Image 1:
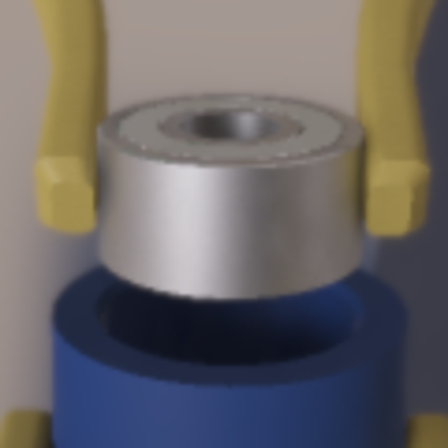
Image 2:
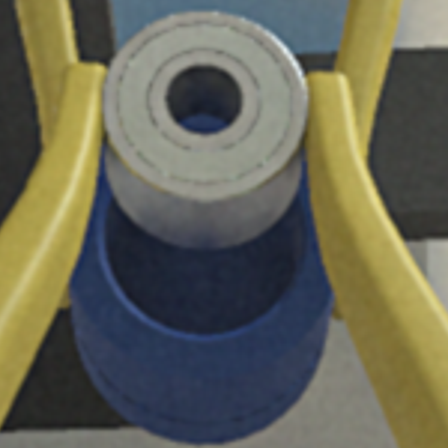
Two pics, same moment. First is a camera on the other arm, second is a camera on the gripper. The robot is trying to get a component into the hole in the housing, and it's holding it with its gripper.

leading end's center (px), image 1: (230, 247)
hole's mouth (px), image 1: (229, 307)
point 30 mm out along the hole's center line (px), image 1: (231, 39)
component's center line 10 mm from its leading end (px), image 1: (230, 154)
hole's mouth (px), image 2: (201, 227)
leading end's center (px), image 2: (203, 149)
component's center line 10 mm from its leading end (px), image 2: (203, 111)
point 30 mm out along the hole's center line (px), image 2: (204, 110)
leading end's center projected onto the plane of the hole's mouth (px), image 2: (202, 183)
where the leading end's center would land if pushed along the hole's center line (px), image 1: (229, 331)
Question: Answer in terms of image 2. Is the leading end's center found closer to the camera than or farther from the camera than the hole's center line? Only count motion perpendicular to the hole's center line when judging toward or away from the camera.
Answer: farther
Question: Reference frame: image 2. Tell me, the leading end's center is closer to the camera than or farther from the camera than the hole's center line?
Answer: farther
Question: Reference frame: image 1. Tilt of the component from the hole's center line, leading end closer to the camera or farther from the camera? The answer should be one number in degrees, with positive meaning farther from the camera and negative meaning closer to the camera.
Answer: 0
